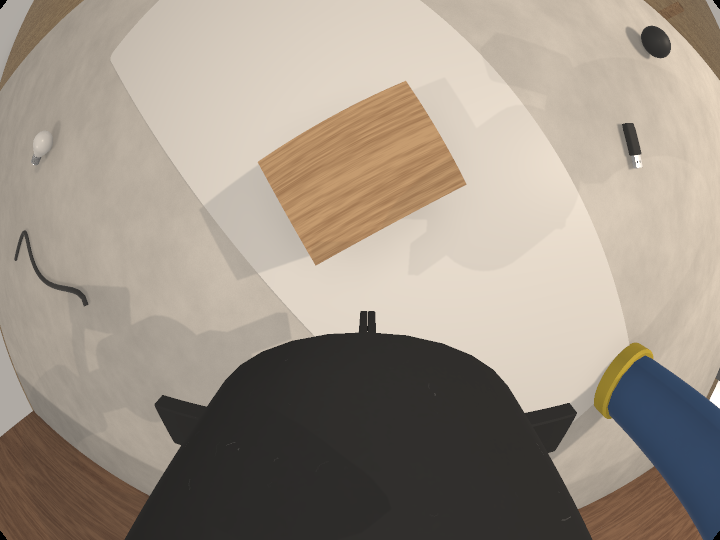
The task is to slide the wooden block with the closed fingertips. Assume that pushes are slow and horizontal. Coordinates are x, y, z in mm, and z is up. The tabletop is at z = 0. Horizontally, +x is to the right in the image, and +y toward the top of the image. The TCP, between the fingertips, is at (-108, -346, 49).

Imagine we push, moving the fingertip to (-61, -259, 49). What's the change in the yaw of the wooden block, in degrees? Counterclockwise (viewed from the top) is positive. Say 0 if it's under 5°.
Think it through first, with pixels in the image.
The push goes from (367, 328) to (469, 150).
In the image, it goes mostly up.
The center of mass is at (362, 176). Projected to the push's height, it's at (361, 170).
The push's line passes right of the center of mass.
Pushing up, right of the center of mass, turns it counterclockwise.
Answer: 19
